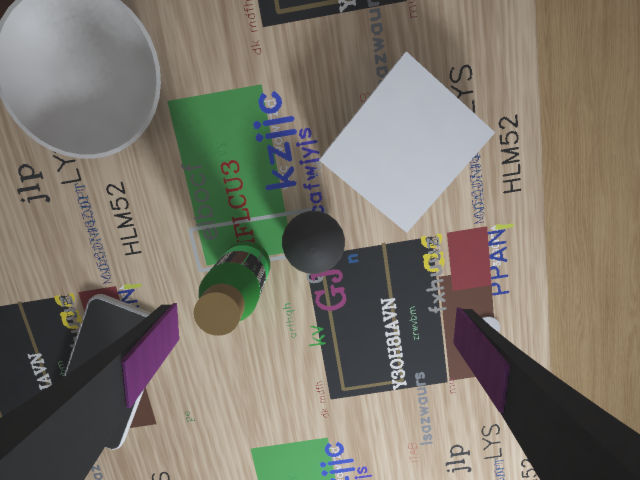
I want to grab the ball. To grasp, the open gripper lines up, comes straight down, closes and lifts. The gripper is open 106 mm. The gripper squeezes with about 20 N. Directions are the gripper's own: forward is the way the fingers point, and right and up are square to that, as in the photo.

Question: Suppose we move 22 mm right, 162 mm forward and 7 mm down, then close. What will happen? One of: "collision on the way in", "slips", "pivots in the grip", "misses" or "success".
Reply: success

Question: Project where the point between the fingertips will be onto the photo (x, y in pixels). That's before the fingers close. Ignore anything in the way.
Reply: (346, 242)
